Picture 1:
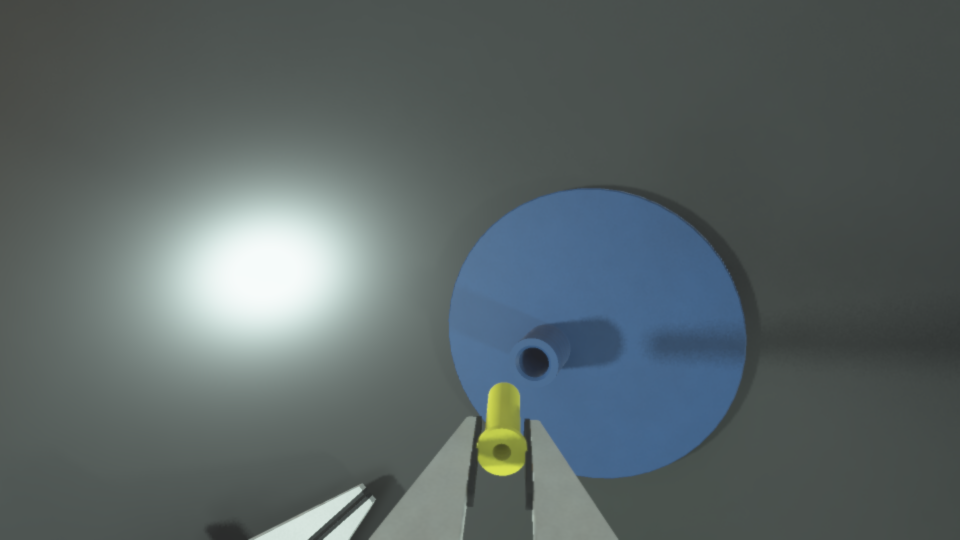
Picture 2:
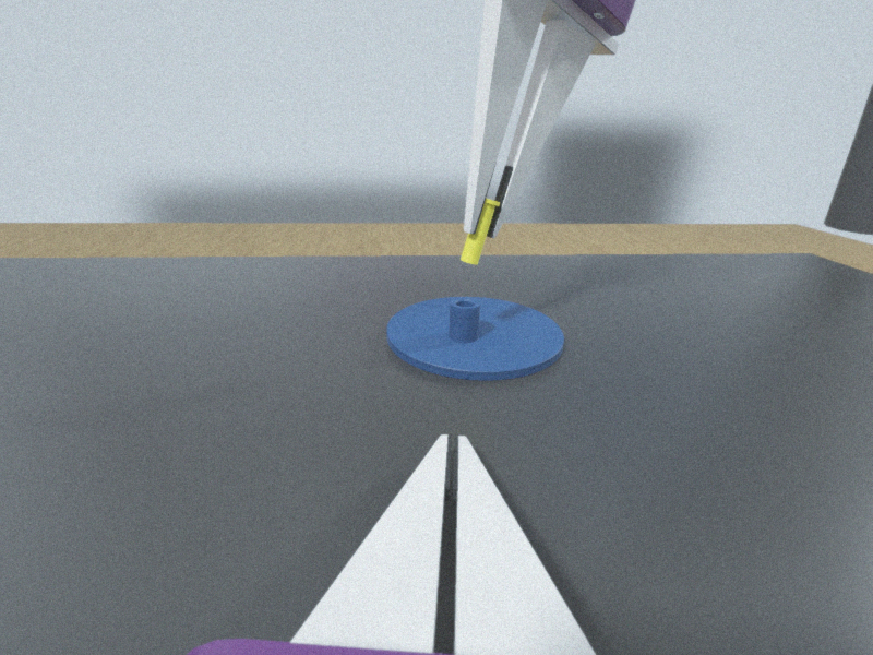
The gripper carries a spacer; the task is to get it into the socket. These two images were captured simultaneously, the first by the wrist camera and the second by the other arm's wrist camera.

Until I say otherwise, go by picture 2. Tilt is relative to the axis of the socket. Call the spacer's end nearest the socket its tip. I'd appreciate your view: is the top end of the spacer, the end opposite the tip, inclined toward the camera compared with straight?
No

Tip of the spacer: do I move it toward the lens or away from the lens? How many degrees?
Away from the lens, 9°

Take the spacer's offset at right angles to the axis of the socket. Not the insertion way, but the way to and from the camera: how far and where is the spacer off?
4.4 mm too close to the camera

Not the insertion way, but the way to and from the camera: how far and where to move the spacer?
4.4 mm farther from the camera

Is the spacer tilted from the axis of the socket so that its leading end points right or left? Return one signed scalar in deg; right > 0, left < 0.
-14
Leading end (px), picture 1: [504, 397]
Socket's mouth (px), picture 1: [533, 363]
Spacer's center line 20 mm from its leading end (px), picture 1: [502, 427]
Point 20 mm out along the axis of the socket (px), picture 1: [517, 381]
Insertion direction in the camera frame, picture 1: [0.32, -0.14, 0.94]
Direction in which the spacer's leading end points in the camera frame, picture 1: [0.05, -0.22, 0.97]
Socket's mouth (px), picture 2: [465, 302]
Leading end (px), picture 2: [469, 262]
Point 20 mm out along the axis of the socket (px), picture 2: [467, 268]
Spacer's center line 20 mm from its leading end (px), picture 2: [480, 225]
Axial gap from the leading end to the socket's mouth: 25.3 mm
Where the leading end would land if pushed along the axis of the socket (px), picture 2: [466, 305]
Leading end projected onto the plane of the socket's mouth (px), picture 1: [525, 372]

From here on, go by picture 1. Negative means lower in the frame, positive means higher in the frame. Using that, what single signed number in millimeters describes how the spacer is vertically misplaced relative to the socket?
-3.6 mm

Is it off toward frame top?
No
